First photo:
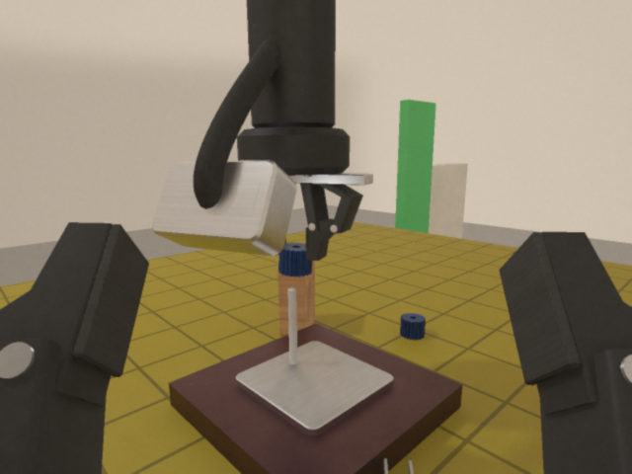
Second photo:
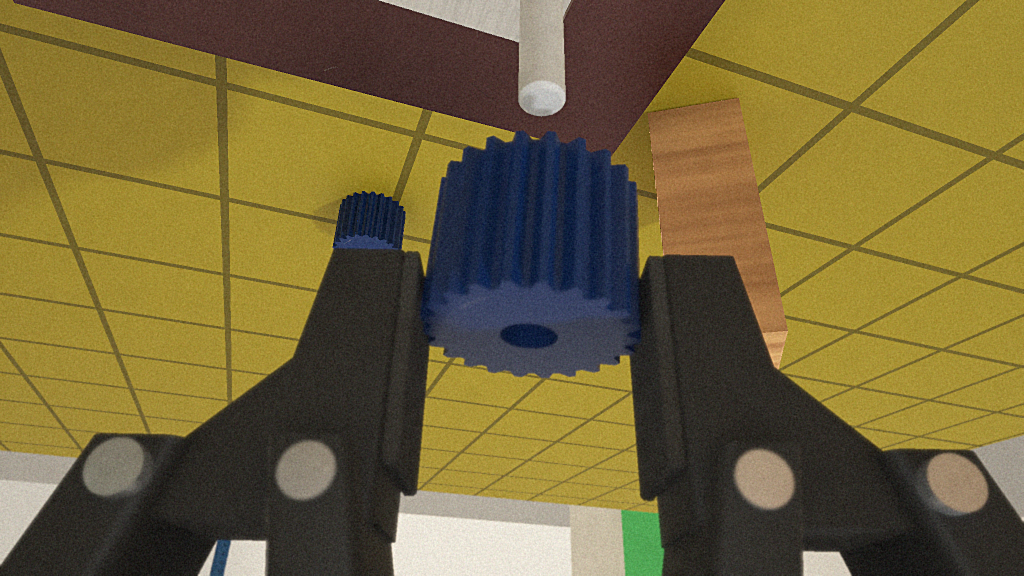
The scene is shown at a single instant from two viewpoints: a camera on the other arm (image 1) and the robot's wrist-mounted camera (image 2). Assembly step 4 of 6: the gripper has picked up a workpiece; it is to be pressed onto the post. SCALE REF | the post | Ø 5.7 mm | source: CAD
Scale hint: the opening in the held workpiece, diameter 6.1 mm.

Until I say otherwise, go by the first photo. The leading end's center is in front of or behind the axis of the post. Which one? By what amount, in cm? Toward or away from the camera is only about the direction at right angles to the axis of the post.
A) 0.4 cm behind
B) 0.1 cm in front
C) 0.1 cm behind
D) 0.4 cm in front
A

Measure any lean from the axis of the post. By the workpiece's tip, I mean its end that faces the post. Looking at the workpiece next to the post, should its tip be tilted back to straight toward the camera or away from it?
Its tip should be tilted back toward the camera.

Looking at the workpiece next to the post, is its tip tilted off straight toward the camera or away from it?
Its tip is tilted off away from the camera.

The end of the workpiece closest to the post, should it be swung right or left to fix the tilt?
It should be swung right.

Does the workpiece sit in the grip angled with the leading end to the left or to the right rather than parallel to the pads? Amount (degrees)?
Left, 3 degrees

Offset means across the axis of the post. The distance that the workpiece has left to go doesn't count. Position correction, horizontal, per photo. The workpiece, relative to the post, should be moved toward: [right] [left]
Left

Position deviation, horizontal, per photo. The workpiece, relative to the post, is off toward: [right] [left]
Right
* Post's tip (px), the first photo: (292, 288)
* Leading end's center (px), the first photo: (295, 271)
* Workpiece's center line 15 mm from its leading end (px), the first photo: (296, 250)
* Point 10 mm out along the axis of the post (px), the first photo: (291, 275)
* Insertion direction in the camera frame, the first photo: [0.01, 0.97, 0.24]
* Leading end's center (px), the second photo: (538, 199)
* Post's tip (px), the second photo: (542, 102)
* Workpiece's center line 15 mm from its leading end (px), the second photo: (530, 312)
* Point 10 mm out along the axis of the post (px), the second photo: (542, 167)
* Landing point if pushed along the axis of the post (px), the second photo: (537, 127)
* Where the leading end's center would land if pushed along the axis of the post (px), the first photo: (295, 287)
